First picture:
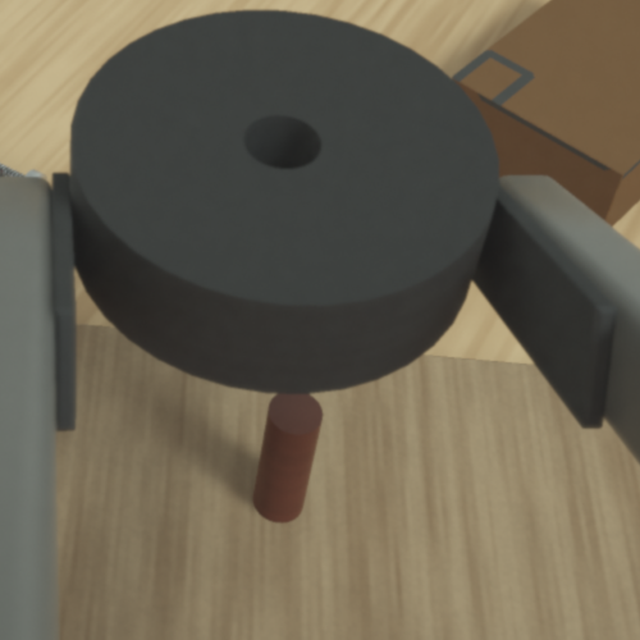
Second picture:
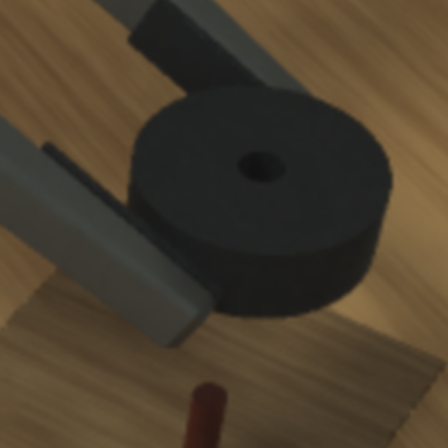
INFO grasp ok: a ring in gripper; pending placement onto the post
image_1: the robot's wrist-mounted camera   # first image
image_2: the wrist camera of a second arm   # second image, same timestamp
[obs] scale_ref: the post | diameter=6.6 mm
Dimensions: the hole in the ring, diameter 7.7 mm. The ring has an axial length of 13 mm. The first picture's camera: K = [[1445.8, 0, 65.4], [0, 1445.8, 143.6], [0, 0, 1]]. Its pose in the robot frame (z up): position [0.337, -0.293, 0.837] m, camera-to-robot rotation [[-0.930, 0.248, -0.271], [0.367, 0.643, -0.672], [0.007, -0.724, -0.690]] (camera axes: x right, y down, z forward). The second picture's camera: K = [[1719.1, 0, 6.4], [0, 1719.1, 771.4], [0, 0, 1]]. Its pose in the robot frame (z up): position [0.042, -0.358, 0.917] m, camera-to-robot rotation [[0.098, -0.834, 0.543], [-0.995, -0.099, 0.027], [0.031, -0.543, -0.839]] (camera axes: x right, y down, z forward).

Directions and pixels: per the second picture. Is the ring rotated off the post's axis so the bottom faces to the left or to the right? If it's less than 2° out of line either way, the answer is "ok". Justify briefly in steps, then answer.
Bottom at (249, 233)
10 mm back along its center line: (258, 183)
If it were straight, that would be at (258, 183)
The difference has a component of 0.0 px to the left
At about 6.18 px/mm, that's 0.0 / 6.18 = 0.0 mm
Its rear end leans asin(0.0 / 10) = 0° that way
So: ok
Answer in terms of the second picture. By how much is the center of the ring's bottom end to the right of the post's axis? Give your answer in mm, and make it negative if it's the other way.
1.7
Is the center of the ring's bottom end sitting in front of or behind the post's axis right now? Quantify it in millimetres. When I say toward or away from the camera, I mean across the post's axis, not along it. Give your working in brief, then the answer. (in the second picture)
The second picture: bottom at (249, 233), post at (209, 395)
The first picture: bottom at (268, 233), post at (295, 411)
Let g be the gap along the axis, d the offset away from the second picture's camera, and s the offset to the right in the second picture
s ≈ 1.7 mm
In the second picture it looks 27.2 mm out along the axis: 0.72 g + 0.7 d = 27.2
In the first picture it looks 17.5 mm out along the axis: 0.6 g - 0.42 d + 0.68 s = 17.5
Solving: g = 31.7 mm, d = 6.3 mm
So: behind, 6.3 mm
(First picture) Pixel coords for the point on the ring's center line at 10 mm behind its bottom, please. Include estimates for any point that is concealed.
(278, 165)
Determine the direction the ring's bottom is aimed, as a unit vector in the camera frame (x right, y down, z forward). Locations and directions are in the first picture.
[-0.01, 0.72, 0.69]
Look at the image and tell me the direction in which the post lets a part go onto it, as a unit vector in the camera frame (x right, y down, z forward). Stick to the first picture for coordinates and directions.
[-0.01, 0.72, 0.69]
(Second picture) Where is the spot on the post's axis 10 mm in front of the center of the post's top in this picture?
(217, 354)
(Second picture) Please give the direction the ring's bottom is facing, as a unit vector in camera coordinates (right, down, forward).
[-0.03, 0.54, 0.84]
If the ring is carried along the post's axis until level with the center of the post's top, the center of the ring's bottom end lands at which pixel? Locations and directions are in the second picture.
(223, 372)
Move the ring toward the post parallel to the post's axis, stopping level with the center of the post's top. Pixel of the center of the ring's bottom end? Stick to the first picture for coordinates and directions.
(240, 412)
